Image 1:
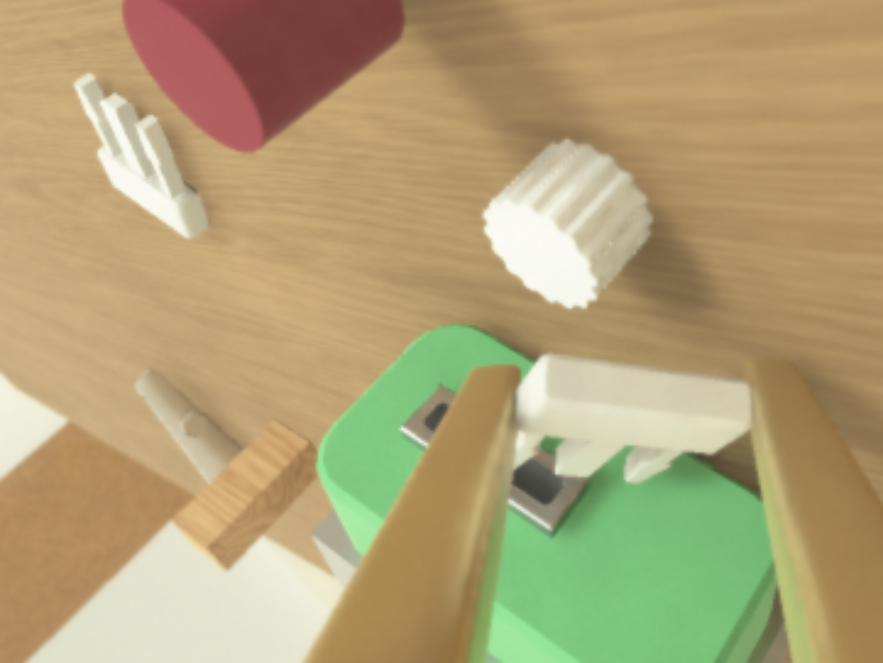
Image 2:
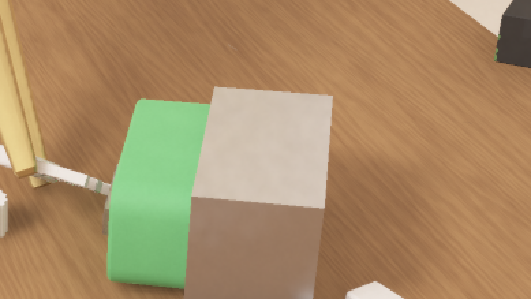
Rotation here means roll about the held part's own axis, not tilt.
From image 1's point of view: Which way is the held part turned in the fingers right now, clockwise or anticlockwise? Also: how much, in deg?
clockwise, 2°
